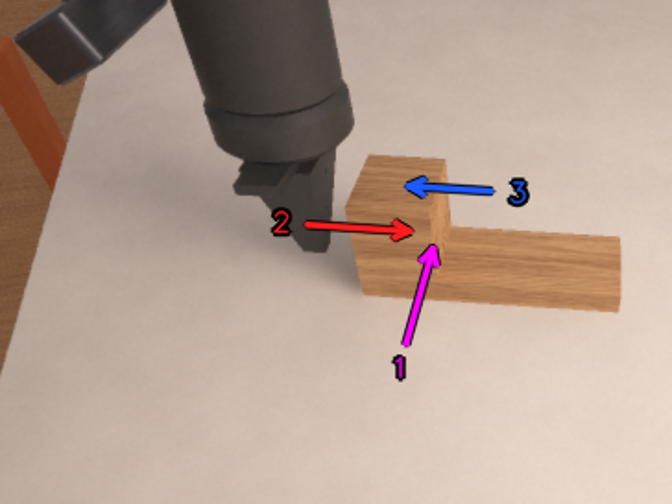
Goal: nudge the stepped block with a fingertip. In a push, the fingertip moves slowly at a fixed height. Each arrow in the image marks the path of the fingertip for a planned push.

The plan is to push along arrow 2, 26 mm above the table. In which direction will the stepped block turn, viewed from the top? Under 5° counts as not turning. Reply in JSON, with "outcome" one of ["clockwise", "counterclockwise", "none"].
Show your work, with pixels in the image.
The push goes from (307, 224) to (409, 231).
In the image, it goes mostly right.
The center of mass is at (451, 242). Projected to the push's height, it's at (450, 235).
The push's line passes through the center of mass.
Pushing right, through the center of mass, slides it with almost no turn.
Answer: {"outcome": "none"}
